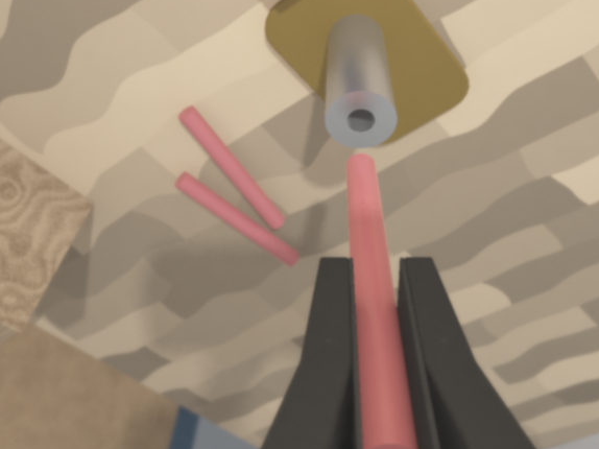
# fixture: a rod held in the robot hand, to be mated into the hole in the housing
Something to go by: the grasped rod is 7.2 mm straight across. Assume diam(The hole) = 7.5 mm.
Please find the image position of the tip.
(360, 166)
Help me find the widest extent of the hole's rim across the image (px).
29 px
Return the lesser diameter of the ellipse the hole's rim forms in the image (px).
23 px
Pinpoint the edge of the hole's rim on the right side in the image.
(375, 119)
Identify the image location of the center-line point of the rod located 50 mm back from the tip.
(377, 342)
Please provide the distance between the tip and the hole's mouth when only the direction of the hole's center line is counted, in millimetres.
12.4 mm
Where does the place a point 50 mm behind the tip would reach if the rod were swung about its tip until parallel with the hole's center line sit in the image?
(373, 385)
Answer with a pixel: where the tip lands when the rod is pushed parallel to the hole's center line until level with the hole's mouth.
(358, 134)
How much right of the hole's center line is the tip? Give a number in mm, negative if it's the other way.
-0.8
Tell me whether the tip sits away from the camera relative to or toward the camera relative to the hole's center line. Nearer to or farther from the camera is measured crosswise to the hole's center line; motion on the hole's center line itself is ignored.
away
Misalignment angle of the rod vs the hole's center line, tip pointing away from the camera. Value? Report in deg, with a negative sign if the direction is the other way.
12
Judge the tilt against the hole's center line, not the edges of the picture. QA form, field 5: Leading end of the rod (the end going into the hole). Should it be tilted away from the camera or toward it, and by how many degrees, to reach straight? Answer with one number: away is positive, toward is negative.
-12°
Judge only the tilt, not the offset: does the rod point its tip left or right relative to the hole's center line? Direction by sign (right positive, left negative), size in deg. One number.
-1
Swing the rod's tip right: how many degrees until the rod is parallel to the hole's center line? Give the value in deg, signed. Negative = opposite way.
1
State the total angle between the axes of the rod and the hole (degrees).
12°
